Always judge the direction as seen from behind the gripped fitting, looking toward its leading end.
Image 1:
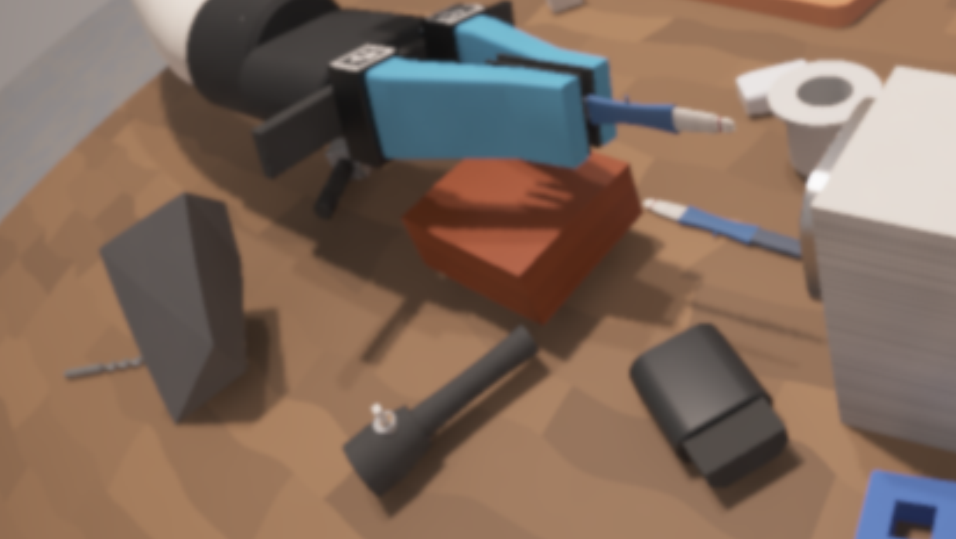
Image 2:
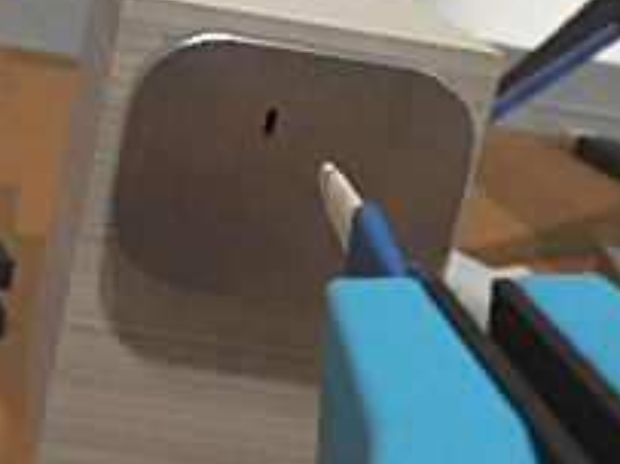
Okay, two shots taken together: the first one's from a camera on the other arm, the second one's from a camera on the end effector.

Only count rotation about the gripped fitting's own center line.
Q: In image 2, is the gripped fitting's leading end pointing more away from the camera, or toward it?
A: Away
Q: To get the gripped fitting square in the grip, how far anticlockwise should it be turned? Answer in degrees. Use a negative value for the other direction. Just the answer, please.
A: 3
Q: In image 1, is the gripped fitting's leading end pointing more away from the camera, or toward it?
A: Toward
